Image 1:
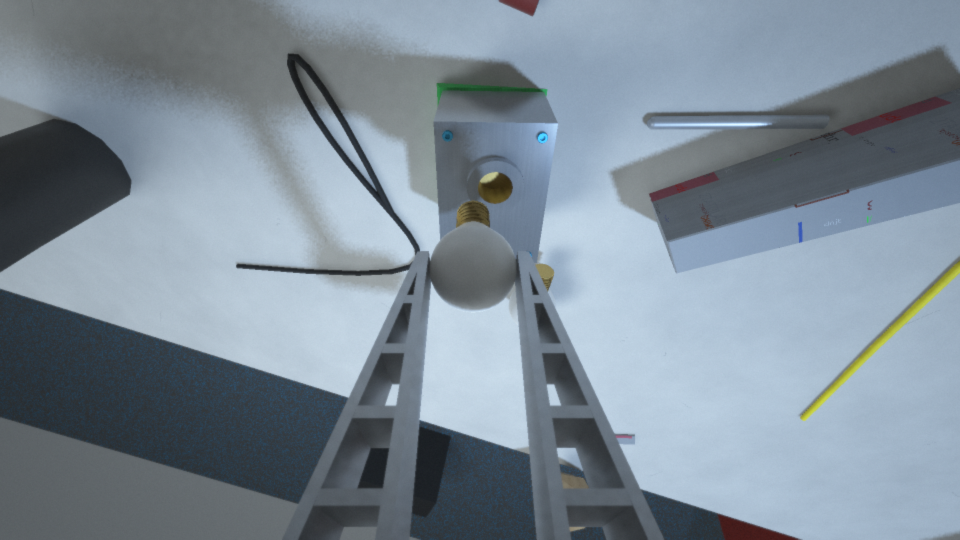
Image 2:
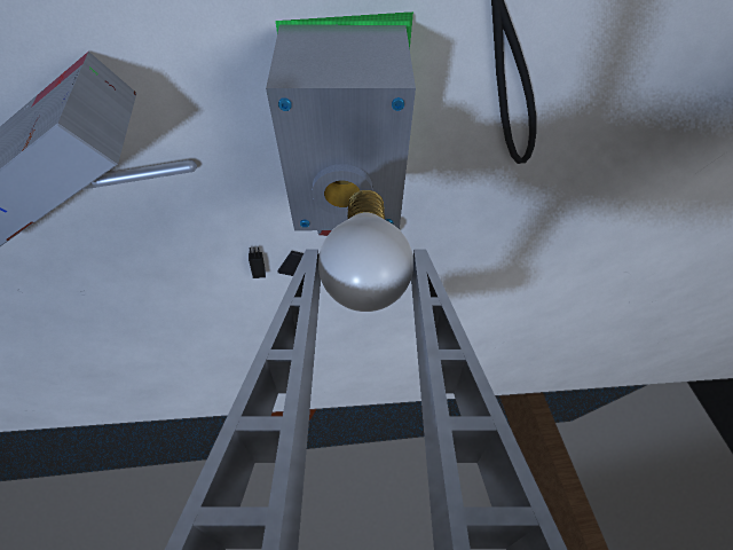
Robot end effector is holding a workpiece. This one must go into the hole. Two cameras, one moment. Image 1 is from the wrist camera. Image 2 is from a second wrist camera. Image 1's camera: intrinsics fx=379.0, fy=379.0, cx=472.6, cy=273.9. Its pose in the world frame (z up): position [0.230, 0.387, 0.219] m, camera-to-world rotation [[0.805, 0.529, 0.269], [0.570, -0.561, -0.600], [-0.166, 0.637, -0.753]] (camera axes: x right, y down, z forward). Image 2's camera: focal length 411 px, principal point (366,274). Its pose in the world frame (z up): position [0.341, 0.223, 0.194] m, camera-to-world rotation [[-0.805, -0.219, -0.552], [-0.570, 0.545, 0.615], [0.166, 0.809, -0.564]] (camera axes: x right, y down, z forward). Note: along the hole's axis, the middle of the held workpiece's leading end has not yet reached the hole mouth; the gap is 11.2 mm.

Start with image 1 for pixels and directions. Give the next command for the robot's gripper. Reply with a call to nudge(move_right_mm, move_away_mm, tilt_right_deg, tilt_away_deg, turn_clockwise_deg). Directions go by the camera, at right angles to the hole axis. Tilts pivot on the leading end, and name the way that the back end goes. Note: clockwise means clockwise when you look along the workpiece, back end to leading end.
nudge(9.6, -5.5, -1, -7, 0)
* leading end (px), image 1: (473,213)
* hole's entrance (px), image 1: (495,188)
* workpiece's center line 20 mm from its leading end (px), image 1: (473,245)
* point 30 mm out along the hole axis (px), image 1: (497,226)
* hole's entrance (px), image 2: (342,194)
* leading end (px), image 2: (366,203)
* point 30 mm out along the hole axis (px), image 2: (341,251)
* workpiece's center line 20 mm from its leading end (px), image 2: (365,238)
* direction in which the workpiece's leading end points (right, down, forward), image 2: [0.00, -0.74, 0.67]
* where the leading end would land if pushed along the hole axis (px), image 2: (365,183)
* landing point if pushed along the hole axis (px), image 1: (473,199)
